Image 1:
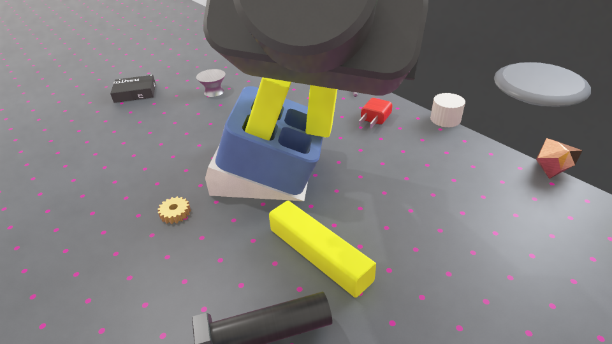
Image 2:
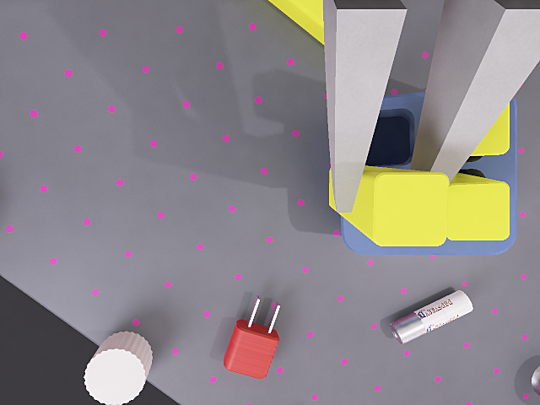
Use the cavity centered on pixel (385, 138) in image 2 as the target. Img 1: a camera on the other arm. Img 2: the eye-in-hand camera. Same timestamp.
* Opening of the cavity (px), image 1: (295, 140)
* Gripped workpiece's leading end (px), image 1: (318, 129)
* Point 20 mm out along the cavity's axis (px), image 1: (303, 121)
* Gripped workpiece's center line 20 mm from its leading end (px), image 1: (321, 110)
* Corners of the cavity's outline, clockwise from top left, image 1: (282, 125), (312, 136), (308, 155), (276, 143)
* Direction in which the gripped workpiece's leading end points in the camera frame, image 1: [-0.08, 0.77, 0.63]
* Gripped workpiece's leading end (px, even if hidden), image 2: (350, 187)
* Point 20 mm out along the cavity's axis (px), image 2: (385, 136)
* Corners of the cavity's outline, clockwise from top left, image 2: (355, 112), (414, 107), (415, 164), (357, 167)
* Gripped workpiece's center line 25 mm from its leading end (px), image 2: (361, 191)
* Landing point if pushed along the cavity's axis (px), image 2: (350, 186)
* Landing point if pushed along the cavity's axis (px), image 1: (317, 132)
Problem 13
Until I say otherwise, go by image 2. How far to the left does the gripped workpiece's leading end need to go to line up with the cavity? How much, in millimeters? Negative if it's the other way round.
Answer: -16.4
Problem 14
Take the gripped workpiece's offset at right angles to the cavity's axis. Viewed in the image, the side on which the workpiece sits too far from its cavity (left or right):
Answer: Left
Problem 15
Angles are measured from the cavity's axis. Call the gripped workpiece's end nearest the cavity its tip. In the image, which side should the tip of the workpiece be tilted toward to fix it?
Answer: Right
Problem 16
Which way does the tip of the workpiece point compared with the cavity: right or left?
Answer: Left
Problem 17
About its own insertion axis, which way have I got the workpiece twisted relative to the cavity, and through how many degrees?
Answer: Clockwise, through 3 degrees.
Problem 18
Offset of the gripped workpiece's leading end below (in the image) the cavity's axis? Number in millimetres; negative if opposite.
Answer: 24.4
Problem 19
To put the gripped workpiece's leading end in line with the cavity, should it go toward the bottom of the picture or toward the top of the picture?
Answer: Up
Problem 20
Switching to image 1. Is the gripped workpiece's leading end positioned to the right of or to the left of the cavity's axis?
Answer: Right
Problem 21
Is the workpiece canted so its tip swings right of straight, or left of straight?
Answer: Right
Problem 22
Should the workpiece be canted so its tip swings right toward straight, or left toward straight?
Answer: Left
